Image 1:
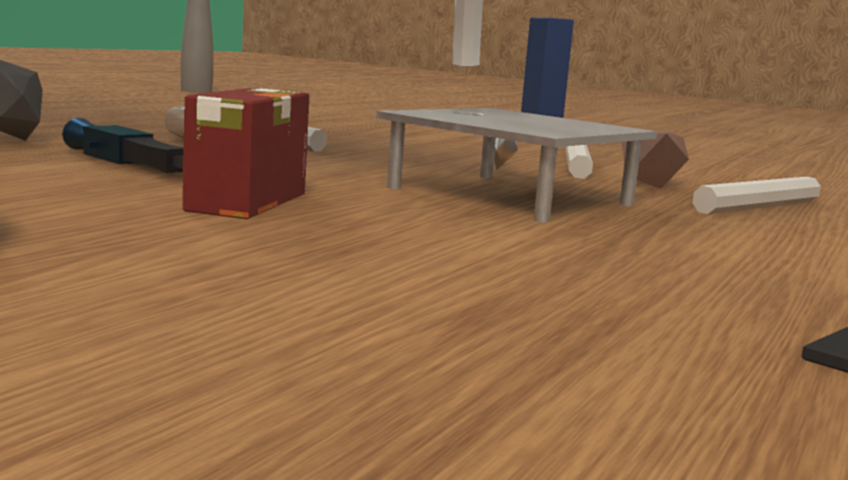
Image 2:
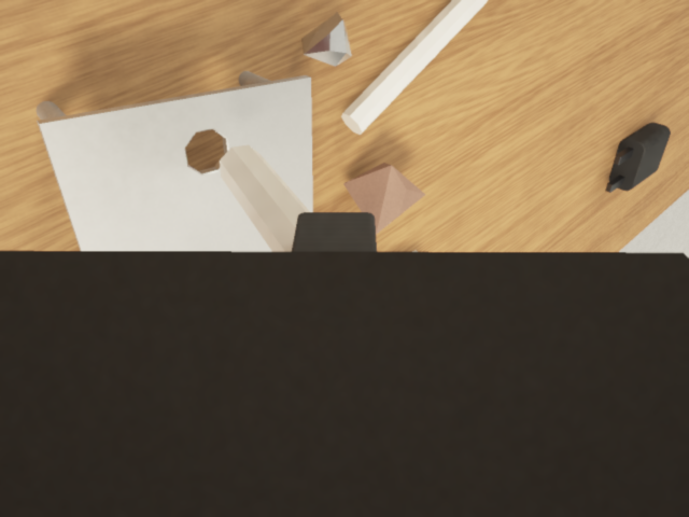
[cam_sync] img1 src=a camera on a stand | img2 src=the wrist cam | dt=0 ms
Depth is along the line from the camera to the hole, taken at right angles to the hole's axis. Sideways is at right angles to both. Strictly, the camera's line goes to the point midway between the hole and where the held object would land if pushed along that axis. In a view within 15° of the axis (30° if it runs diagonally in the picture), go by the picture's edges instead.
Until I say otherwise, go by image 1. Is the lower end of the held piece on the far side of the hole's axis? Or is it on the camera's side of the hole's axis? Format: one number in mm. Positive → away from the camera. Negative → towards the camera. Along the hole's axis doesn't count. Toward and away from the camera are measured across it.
1.6
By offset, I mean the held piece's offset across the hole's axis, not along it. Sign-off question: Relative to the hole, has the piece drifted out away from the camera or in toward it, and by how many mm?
Out away from the camera, 1.6 mm
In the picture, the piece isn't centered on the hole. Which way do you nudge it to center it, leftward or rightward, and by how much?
Rightward, 2.3 mm
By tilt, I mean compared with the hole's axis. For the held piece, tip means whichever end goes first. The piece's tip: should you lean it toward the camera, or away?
toward
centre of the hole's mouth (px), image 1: (467, 113)
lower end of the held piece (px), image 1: (465, 63)
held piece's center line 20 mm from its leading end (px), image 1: (468, 7)
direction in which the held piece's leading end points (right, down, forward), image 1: [-0.03, 0.92, 0.38]
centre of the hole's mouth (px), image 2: (208, 152)
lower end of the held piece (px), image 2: (240, 165)
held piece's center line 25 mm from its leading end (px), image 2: (285, 223)
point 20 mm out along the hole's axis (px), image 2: (247, 180)
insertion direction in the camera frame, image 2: [-0.62, -0.45, 0.64]
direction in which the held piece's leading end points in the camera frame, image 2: [-0.48, -0.57, 0.67]
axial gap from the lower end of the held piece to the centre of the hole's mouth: 17.8 mm
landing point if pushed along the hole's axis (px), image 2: (206, 141)
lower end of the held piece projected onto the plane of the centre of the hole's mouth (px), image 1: (461, 112)
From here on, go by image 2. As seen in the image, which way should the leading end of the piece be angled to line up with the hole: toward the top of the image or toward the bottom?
bottom
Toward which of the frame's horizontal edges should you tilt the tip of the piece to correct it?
Toward the bottom edge
